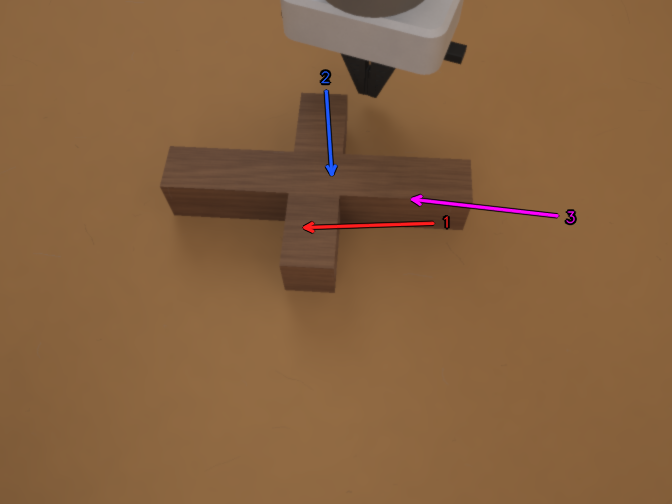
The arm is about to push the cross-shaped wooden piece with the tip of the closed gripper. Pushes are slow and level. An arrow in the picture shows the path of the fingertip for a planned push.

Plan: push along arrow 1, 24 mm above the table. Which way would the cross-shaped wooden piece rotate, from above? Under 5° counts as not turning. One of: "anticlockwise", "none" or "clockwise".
clockwise
